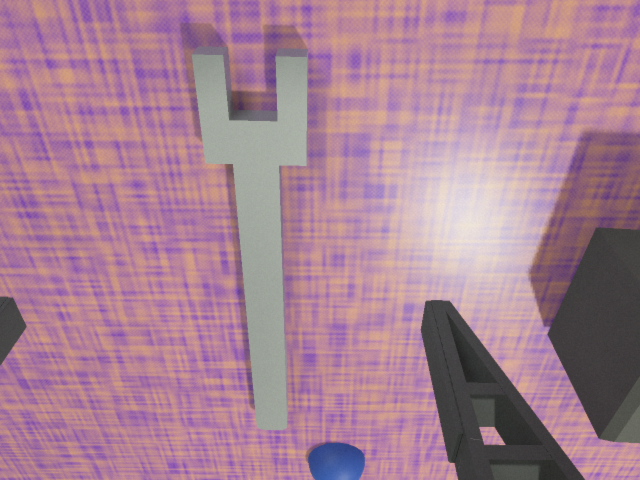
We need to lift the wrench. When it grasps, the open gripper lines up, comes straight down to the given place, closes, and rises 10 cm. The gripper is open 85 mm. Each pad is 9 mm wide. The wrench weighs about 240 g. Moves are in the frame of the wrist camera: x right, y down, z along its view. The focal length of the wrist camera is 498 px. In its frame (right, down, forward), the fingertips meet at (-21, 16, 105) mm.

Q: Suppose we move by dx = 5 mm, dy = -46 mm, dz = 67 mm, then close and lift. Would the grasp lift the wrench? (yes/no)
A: yes

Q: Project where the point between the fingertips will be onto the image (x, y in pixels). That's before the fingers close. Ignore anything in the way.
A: (273, 152)

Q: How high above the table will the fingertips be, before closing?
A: 4 mm

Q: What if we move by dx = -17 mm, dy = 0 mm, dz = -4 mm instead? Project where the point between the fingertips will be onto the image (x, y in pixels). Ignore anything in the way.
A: (131, 315)

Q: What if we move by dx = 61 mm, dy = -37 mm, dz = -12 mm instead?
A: (534, 122)

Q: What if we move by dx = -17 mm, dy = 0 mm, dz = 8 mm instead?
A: (153, 308)

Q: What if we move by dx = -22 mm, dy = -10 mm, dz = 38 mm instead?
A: (169, 258)

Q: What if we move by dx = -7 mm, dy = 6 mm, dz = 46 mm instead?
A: (227, 310)

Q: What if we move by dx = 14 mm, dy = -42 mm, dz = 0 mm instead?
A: (286, 114)
